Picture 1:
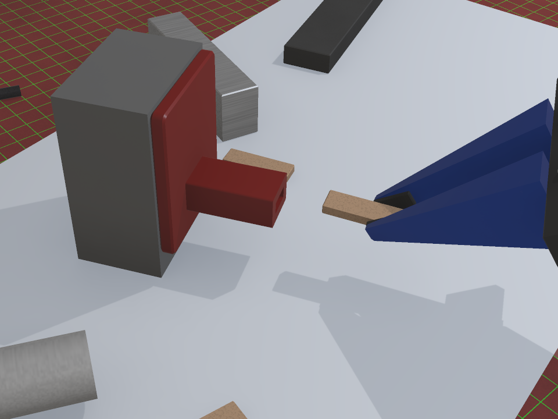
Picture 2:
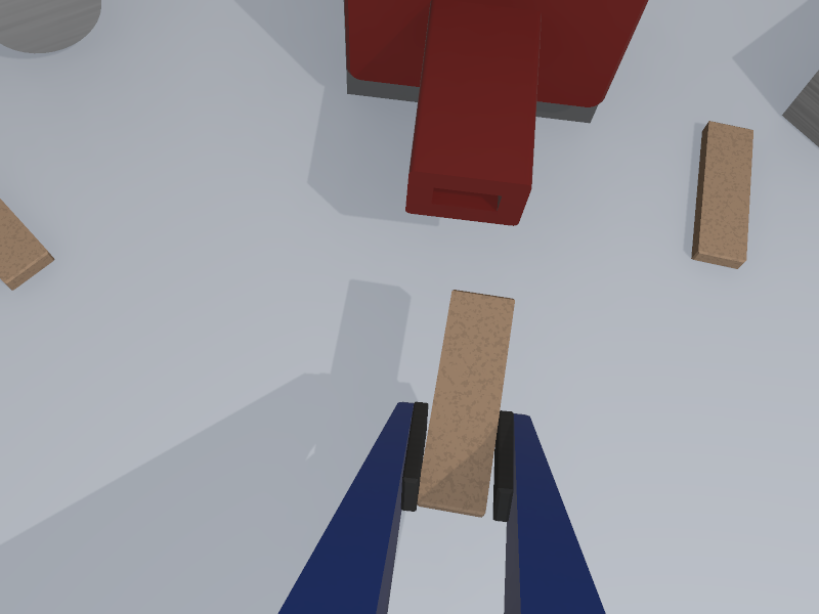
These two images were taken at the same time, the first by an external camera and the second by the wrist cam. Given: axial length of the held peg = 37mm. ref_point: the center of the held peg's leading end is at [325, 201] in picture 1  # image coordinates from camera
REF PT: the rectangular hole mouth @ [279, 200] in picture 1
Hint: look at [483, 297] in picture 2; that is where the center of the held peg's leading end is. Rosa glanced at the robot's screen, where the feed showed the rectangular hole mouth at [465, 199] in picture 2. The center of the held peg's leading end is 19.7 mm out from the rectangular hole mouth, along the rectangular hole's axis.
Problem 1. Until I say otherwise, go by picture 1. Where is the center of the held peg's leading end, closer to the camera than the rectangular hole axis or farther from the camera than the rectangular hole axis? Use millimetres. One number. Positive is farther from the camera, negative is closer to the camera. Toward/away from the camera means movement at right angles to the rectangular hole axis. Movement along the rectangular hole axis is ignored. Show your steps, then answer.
Picture 1: tip at [325, 201], rectangular hole at [279, 200]
Picture 2: tip at [483, 297], rectangular hole at [465, 199]
Let g be the gap along the axis, d the offset away from picture 1's camera, and s the offset downward in picture 1
s ≈ -3.6 mm
In picture 1 it looks 19.8 mm out along the axis: 0.98 g + 0.2 d = 19.8
In picture 2 it looks 4.5 mm across the axis (right is positive): 0.73 d - 0.69 s = 4.5
Solving: g = 19.6 mm, d = 2.8 mm
Answer: 2.8
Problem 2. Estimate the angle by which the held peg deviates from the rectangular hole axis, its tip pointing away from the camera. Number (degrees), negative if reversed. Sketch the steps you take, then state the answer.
If it were straight, the held peg would be seen about 82° from end-on
It's seen about 80° from end-on
Its rear end leans 82 - 80 = 2° closer to the camera, so its tip points farther from the camera
Answer: 2
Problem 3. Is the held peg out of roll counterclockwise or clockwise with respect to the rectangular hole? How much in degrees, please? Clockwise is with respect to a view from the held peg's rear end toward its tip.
counterclockwise, 4 deg
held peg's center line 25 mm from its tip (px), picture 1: [381, 216]
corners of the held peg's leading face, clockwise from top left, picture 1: [329, 190], [329, 196], [321, 211], [322, 205]
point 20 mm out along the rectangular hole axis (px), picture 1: [323, 209]
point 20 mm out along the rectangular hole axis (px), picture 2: [456, 298]
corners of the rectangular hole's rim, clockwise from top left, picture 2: [433, 187], [501, 196], [497, 211], [431, 203]
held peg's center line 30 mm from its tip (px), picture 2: [456, 467]
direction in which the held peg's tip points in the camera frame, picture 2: [0.17, -0.92, 0.35]
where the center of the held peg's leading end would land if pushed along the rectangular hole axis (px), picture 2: [490, 200]
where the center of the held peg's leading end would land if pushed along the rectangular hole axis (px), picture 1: [282, 192]
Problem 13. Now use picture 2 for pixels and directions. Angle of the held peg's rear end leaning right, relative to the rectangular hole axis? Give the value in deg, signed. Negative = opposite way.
-4
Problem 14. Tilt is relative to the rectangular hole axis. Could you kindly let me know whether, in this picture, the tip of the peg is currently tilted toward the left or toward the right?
The tip is tilted toward the right.
